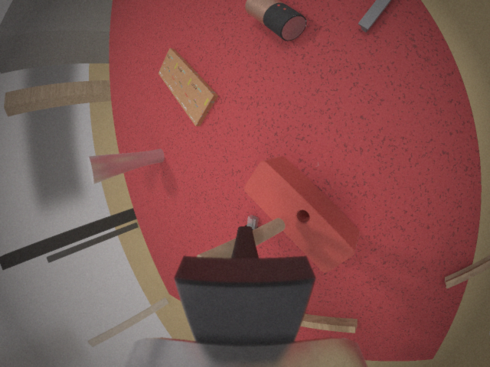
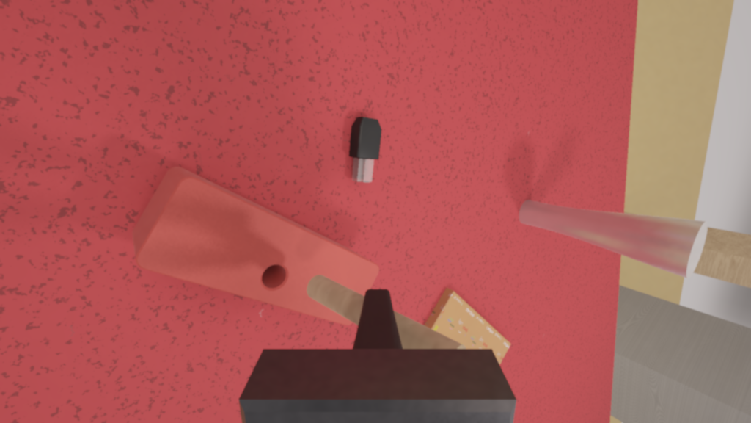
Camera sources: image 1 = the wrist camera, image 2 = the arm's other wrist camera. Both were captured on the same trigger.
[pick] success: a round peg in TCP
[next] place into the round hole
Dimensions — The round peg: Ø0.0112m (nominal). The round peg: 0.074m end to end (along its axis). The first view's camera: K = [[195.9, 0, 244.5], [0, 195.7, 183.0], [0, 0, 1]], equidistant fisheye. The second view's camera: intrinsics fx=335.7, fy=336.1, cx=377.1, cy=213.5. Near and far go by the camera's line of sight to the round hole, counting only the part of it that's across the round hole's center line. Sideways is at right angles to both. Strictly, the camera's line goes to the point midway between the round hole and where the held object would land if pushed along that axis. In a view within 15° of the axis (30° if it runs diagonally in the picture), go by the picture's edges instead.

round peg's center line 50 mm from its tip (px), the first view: (232, 249)

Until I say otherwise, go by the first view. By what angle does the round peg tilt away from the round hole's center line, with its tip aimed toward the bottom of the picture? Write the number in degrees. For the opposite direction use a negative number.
9

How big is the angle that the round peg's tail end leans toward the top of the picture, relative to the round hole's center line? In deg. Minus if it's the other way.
9
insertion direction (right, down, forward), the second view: [-0.60, -0.22, 0.77]
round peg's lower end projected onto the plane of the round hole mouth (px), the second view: (296, 269)
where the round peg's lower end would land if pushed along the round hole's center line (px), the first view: (291, 214)
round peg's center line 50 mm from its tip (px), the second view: (400, 331)
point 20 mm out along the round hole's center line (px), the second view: (291, 293)
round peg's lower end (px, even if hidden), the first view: (280, 224)

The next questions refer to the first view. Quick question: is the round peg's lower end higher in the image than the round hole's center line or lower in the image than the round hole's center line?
higher

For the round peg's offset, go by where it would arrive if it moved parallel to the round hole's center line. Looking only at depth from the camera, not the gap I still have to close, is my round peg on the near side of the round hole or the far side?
It's on the far side.

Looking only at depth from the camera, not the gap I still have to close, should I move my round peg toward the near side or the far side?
Toward the near side.
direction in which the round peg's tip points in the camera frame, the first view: [0.73, -0.19, 0.65]

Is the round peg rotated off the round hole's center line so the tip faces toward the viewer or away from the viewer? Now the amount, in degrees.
toward, 6°

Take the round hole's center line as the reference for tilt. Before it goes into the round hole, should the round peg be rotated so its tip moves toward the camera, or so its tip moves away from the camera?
It should be rotated so its tip moves away from the camera.
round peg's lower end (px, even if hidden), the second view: (315, 285)
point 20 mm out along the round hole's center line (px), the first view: (293, 226)
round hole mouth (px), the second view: (274, 277)
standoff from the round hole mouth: 21.1 mm
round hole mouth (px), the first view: (302, 216)
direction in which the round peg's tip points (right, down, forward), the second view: [-0.73, -0.19, 0.65]

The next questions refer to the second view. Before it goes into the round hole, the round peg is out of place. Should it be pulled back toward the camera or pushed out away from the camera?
Pulled back

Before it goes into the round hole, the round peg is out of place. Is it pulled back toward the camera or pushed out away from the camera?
Pushed out
